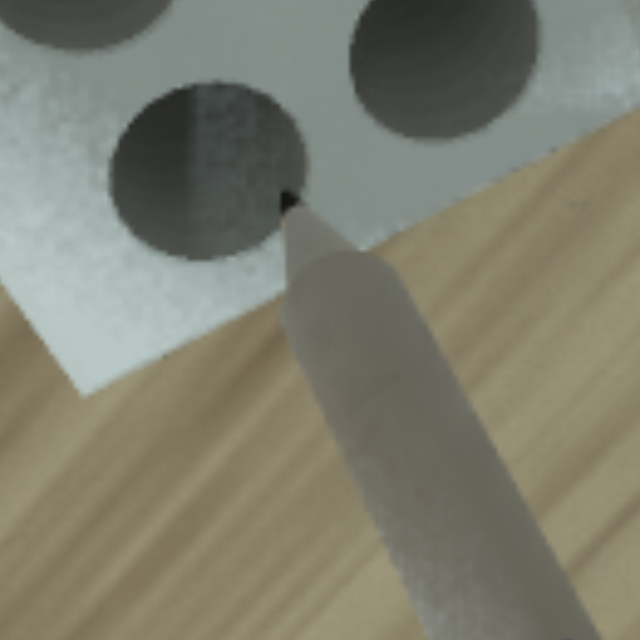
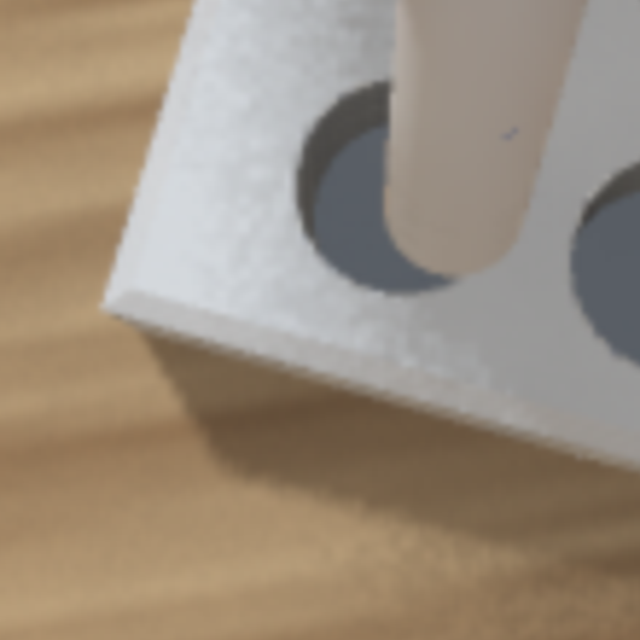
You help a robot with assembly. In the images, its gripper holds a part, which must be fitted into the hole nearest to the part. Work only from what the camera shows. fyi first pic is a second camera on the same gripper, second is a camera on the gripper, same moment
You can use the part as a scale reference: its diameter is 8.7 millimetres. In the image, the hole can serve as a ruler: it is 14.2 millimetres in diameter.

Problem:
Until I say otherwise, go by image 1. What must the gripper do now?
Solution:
Swing the part's back end 5.3° to the far side, pivoting on its leading end. Move the part 4 mm left and 3 mm to the near side. Then slide it straight in.
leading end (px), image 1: (285, 195)
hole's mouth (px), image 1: (211, 176)
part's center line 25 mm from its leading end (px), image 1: (377, 374)
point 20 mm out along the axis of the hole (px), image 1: (285, 339)
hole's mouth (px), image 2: (402, 184)
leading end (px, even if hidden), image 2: (447, 248)
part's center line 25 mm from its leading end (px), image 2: (459, 180)
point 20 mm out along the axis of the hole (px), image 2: (395, 154)
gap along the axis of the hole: 1 mm
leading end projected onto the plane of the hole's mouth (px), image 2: (447, 250)
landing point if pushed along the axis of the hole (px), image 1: (281, 185)
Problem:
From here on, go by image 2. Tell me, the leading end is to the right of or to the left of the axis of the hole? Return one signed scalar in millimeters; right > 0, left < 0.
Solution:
3
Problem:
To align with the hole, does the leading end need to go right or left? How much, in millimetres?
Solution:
left, 3 mm
